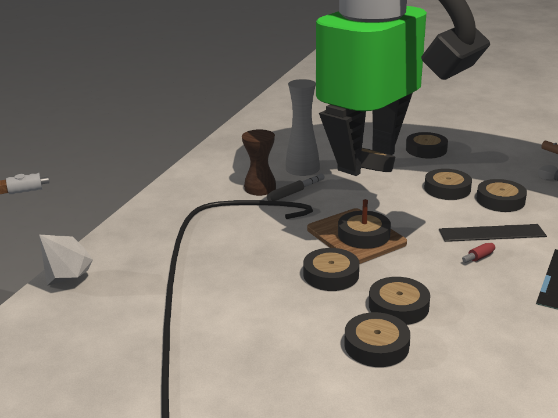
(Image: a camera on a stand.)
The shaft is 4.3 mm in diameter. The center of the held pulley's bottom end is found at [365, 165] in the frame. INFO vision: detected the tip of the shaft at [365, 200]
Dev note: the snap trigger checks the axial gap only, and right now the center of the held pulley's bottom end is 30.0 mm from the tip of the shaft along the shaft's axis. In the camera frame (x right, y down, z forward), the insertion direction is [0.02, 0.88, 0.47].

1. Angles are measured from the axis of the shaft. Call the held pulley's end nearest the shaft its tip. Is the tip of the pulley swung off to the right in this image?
No.
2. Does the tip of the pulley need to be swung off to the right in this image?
Yes.
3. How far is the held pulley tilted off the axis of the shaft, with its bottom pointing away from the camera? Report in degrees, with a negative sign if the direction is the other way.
-19.2
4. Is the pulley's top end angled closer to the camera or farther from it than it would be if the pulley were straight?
It's angled farther from the camera.
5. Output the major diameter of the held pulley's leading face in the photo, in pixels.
54
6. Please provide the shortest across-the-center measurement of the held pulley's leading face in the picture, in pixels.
5
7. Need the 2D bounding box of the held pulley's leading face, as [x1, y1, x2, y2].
[339, 159, 391, 172]
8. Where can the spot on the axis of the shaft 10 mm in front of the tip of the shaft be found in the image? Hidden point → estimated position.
[365, 189]
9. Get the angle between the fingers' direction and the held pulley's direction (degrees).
21.9
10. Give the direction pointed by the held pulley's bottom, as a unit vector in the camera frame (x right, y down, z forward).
[-0.20, 0.96, 0.18]
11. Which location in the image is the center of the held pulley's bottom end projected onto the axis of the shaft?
[366, 168]
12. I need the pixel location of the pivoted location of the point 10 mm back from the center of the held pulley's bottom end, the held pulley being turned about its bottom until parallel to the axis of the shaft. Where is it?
[365, 154]
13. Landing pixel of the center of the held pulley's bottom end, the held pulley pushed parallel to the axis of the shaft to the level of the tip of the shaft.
[364, 198]
